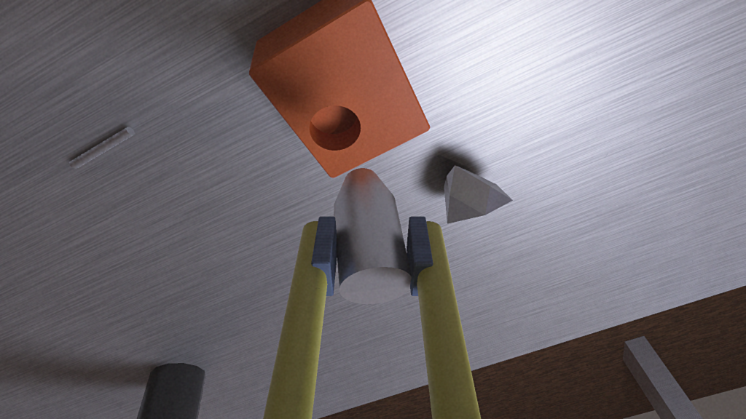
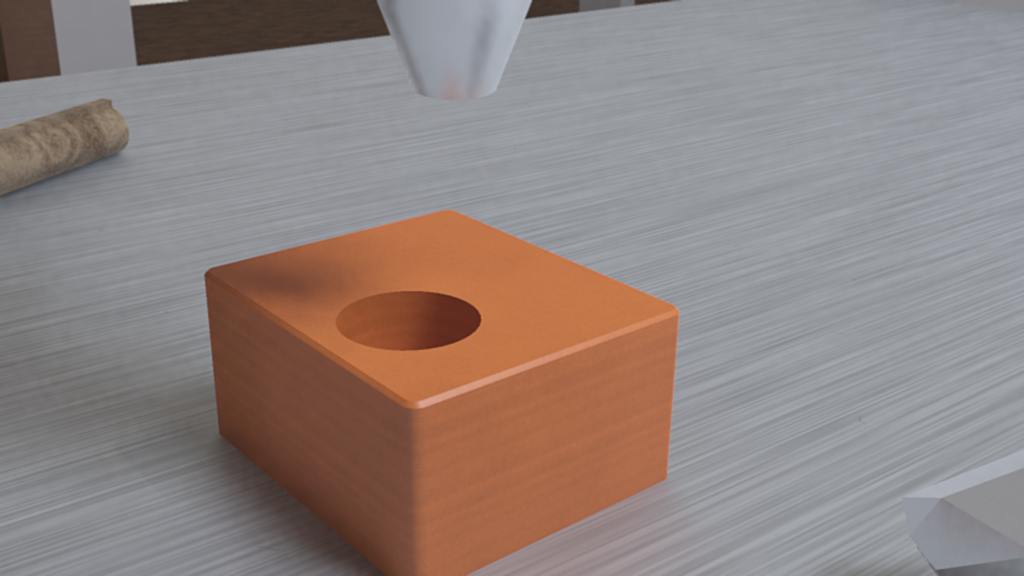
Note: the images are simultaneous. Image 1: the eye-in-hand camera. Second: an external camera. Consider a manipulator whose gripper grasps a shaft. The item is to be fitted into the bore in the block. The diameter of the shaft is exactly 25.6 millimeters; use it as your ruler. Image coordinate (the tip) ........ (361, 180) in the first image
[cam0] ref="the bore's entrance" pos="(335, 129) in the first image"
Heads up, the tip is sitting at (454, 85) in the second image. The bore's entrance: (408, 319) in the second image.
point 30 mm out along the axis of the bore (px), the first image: (339, 163)
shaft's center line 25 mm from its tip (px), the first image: (367, 224)
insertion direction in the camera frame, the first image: [-0.13, -0.68, 0.72]
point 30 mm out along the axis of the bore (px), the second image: (405, 161)
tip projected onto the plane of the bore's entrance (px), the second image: (455, 316)
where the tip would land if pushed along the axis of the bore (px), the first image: (351, 128)

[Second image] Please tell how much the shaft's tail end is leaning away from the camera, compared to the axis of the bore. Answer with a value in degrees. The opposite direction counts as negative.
-6

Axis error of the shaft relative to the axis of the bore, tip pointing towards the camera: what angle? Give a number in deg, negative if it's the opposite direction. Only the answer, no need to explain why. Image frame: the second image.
-6

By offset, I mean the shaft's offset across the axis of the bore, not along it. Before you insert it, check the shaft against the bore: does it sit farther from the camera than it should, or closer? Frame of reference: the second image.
Farther

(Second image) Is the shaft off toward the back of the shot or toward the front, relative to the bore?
Toward the back

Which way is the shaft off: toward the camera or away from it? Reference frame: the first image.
Away from the camera, 1 mm.

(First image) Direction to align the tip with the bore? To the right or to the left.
left

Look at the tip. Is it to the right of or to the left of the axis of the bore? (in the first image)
right
